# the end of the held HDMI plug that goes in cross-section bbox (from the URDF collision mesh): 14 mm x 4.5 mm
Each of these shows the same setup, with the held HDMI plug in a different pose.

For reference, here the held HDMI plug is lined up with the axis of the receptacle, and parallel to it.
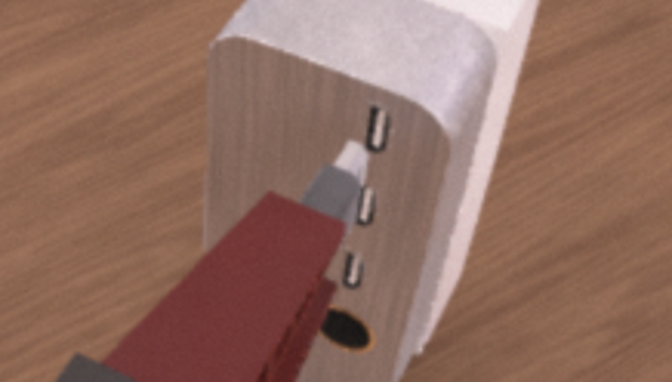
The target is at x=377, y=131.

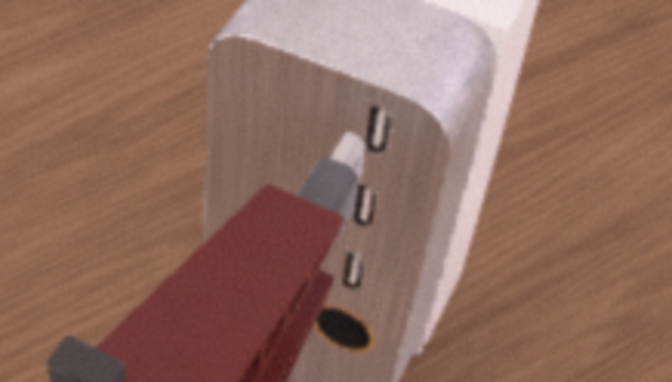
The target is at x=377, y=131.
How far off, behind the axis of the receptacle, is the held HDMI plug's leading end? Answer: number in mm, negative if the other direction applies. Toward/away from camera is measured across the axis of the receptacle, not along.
0.5
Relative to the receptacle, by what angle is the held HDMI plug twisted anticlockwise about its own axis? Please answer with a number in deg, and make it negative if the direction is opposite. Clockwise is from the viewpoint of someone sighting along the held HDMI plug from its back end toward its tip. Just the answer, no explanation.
0
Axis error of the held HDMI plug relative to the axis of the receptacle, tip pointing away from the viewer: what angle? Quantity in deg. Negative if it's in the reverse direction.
-3
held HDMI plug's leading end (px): x=354, y=155

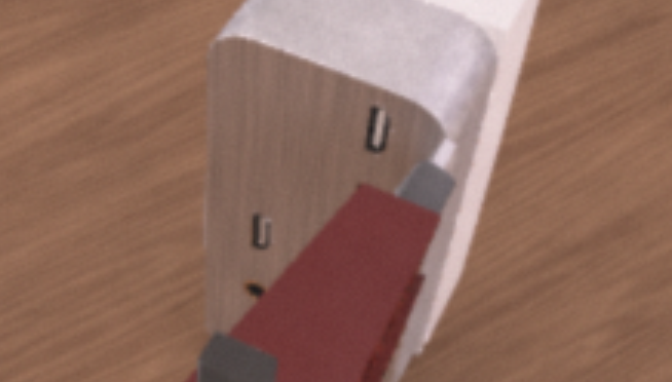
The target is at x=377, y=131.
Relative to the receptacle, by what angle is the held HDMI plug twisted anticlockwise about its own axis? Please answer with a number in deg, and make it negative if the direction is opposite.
-18
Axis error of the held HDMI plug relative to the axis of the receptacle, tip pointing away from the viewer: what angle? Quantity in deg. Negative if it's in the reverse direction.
1
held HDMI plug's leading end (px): x=440, y=160

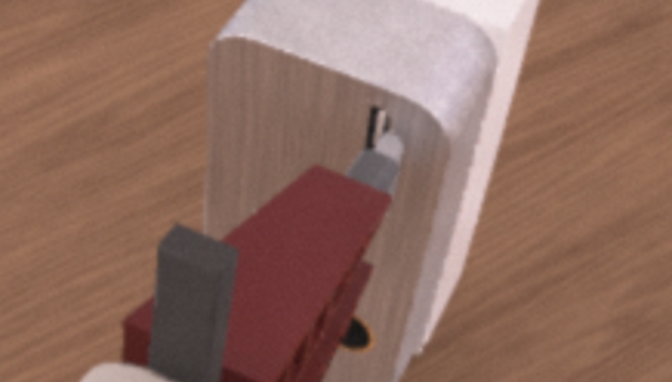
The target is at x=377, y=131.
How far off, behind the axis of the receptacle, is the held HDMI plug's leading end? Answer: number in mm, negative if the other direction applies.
3.2
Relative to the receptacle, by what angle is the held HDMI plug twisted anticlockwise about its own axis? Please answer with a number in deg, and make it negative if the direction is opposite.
0
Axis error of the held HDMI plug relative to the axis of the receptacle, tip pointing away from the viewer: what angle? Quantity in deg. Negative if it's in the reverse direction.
9
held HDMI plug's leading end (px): x=390, y=159

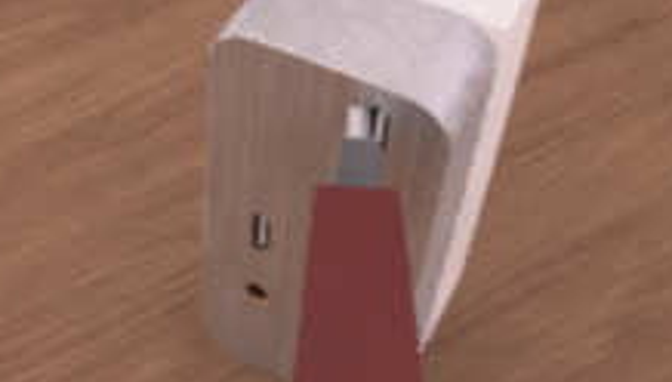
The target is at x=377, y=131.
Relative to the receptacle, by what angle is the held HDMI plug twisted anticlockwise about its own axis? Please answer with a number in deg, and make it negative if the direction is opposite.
0
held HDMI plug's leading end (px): x=358, y=126
